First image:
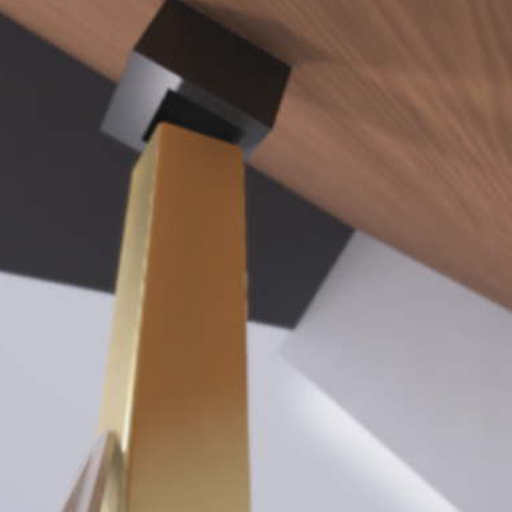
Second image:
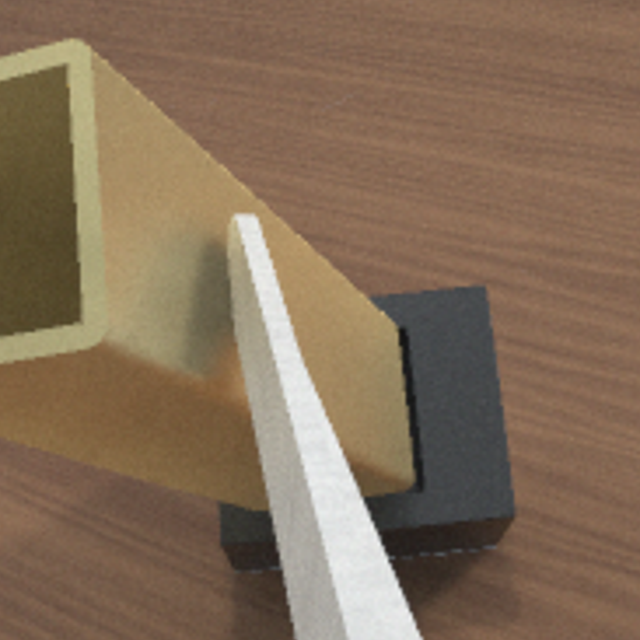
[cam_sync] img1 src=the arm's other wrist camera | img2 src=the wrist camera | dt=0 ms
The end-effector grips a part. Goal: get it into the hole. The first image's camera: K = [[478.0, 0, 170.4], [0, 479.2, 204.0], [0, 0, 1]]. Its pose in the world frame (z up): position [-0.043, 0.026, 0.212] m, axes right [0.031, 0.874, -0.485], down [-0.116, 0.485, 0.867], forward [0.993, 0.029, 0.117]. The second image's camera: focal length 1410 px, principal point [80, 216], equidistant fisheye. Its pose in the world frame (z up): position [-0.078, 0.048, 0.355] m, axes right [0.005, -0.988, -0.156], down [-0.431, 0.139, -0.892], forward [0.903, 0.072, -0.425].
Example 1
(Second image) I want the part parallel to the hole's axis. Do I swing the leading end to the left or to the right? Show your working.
Leading end at [322, 416]
50 mm back along its center line: [224, 362]
If it were straight, that would be at [317, 330]
The difference has a component of 95.2 px to the left
At about 7.14 px/mm, that's 95.2 / 7.14 = 13.3 mm
Its back end leans asin(13.3 / 50) = 15° that way, so its leading end points to the right
Answer: left

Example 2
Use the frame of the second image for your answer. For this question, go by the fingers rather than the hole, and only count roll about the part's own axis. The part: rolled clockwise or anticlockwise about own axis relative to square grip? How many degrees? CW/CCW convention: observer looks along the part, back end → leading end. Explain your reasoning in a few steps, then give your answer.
Across its leading end, its midline runs from [313, 332] to [330, 501]
Square in the fingers, that would run from [314, 332] to [329, 501]
So it's rolled about 1° anticlockwise
Answer: anticlockwise, 1 degree

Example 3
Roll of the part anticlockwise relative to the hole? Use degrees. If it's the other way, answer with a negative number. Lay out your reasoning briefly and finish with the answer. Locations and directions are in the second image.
Across its leading end, its midline runs from [313, 332] to [330, 501]
Matched to the hole, that would run from [313, 332] to [330, 501]
So it's rolled about 0°
Answer: 0

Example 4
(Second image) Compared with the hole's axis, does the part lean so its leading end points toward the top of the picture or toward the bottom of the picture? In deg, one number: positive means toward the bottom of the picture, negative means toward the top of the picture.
-4

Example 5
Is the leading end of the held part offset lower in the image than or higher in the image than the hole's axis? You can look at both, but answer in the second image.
lower

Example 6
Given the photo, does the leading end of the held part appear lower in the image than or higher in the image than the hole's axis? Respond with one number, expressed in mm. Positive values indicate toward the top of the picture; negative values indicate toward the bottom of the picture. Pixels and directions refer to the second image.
-3.5
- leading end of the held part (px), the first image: [185, 162]
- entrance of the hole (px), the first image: [190, 136]
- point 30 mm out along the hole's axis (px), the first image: [162, 196]
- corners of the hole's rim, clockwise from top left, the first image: [168, 87], [247, 132], [209, 178], [140, 139]
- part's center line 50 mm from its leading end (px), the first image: [177, 296]
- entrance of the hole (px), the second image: [331, 416]
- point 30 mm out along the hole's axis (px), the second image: [330, 372]
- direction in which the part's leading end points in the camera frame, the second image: [0.43, 0.28, 0.86]
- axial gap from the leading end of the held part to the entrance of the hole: 14.8 mm
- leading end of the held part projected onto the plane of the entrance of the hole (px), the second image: [323, 435]
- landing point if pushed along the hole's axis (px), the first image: [198, 133]

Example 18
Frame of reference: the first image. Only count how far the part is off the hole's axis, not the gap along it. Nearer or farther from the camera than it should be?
nearer

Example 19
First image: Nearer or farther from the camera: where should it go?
farther

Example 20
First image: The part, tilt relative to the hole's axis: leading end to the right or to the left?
left
